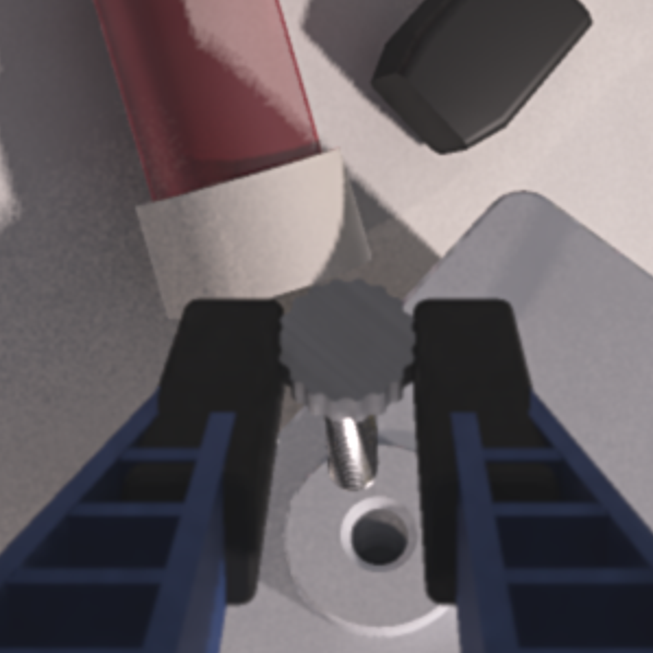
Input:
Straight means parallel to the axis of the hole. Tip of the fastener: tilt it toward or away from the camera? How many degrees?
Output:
Away, 6°

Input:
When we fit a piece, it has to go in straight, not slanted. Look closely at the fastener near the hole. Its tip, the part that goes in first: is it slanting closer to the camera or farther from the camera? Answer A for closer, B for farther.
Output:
A

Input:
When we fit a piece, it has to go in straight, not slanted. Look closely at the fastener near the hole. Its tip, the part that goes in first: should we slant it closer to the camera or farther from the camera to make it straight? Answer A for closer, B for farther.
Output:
B

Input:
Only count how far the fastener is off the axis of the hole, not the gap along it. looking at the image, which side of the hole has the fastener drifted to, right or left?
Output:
left

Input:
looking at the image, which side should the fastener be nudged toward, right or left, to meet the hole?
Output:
right

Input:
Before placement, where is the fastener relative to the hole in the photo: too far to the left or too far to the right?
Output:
It's too far to the left.
